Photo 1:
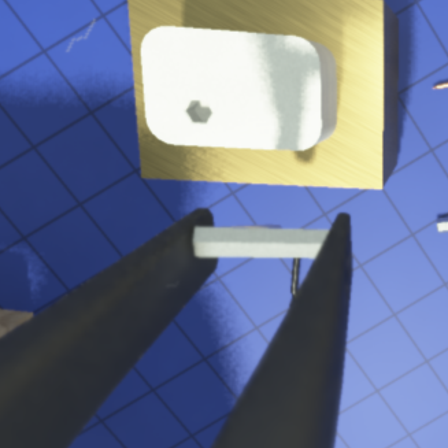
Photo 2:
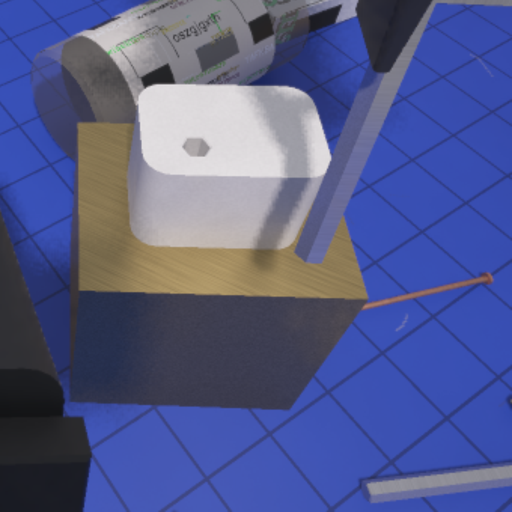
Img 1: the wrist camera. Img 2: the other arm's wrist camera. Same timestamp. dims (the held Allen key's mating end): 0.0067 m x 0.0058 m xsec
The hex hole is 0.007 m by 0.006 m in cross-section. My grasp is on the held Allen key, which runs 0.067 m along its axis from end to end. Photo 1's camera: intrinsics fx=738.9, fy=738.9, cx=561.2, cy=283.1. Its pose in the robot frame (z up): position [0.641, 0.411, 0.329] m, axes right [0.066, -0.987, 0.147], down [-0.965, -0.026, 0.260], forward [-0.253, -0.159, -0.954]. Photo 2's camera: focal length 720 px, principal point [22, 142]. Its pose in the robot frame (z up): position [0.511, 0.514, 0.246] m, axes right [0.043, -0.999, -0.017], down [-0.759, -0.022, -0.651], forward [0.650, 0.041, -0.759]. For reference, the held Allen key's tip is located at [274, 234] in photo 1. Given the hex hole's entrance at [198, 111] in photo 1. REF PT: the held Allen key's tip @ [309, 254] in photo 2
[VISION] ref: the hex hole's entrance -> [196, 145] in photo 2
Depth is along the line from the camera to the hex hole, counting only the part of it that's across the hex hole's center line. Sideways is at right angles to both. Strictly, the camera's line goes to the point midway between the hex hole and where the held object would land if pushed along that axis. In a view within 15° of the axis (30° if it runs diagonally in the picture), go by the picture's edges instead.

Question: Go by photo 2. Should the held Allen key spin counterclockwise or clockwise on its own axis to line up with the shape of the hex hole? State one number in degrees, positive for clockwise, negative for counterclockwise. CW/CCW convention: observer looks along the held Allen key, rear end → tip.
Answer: +1

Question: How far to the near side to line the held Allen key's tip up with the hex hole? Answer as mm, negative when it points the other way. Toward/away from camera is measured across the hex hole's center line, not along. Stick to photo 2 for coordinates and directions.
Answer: -21.9

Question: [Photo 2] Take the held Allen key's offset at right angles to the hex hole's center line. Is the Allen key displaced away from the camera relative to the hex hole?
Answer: No

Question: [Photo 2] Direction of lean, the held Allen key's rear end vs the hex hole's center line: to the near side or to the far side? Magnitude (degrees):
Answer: 10° to the far side
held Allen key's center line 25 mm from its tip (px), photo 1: [255, 236]
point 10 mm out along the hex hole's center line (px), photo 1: [186, 112]
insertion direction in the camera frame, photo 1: [-0.15, -0.26, 0.95]
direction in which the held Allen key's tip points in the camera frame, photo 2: [-0.03, 0.77, 0.63]
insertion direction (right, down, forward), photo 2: [0.02, 0.65, 0.76]
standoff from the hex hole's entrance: 3.7 mm
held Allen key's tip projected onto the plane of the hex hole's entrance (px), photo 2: [304, 263]
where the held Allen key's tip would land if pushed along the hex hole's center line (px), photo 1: [277, 232]
